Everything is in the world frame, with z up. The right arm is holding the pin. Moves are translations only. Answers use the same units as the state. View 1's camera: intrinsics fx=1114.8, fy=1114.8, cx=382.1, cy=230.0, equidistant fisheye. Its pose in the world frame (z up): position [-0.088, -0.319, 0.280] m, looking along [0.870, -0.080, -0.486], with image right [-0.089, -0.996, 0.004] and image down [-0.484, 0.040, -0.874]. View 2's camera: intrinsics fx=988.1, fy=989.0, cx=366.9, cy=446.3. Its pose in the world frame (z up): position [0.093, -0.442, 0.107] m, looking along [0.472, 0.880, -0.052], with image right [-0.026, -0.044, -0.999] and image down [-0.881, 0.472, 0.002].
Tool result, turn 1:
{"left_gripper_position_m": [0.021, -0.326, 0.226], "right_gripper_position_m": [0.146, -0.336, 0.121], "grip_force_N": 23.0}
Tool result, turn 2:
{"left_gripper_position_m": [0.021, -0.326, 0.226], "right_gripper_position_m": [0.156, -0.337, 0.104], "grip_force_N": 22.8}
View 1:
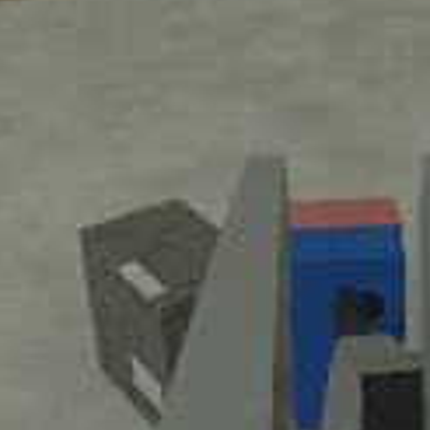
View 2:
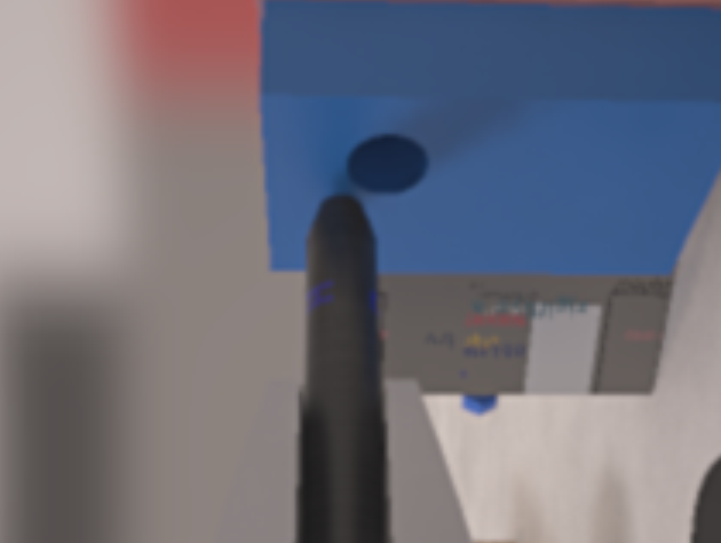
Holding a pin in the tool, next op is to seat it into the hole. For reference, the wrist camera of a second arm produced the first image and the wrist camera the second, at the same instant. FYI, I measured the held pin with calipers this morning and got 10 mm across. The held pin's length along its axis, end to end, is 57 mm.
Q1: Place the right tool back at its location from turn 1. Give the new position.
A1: [0.146, -0.336, 0.121]
